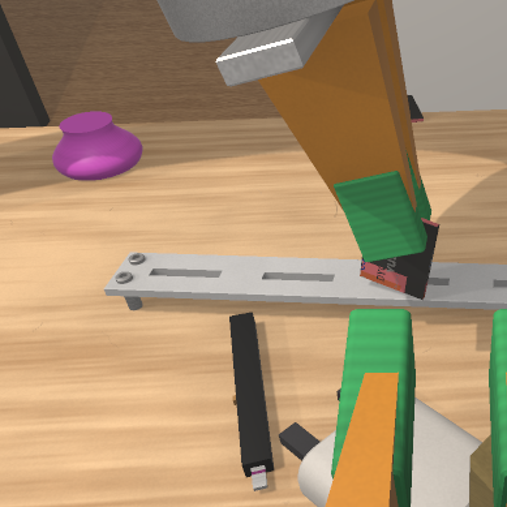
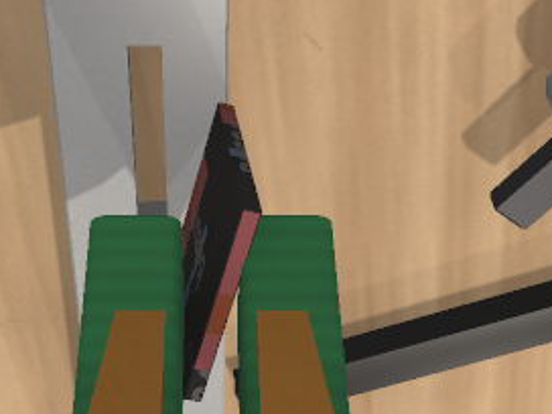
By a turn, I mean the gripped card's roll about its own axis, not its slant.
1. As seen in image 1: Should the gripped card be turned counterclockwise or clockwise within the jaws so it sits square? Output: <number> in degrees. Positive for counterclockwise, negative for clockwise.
15.2
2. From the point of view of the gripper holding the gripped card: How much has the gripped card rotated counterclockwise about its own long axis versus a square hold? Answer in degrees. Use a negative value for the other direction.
-15.2
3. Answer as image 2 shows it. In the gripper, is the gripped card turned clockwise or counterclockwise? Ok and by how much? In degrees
15.2° clockwise
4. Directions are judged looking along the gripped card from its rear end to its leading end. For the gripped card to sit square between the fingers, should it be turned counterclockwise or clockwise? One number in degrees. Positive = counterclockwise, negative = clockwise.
15.2
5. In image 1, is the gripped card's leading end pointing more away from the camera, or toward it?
away
